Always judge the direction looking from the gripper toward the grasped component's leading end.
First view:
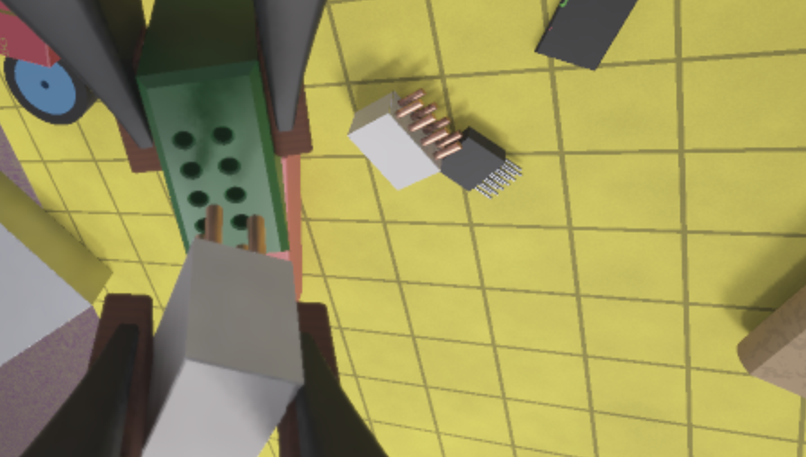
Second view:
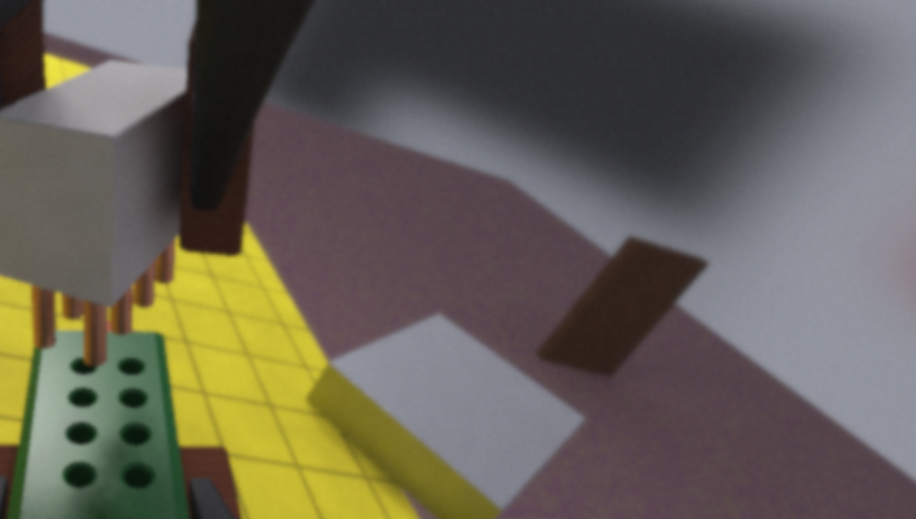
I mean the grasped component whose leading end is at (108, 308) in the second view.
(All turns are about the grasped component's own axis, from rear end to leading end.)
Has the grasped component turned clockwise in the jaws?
Yes
